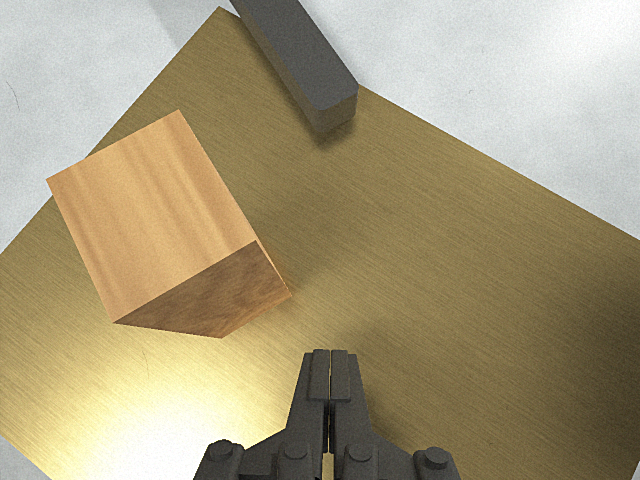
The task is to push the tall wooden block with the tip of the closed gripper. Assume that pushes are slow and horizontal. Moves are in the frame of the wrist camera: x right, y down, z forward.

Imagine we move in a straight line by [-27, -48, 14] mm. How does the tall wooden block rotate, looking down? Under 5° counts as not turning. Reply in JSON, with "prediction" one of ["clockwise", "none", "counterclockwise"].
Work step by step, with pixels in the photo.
The push goes from [329, 373] to [249, 220].
In the photo, it goes mostly up.
The center of mass is at [205, 255]. Projected to the push's height, it's at [212, 260].
The push's line passes right of the center of mass.
Pushing up, right of the center of mass, turns it counterclockwise.
Answer: {"prediction": "counterclockwise"}
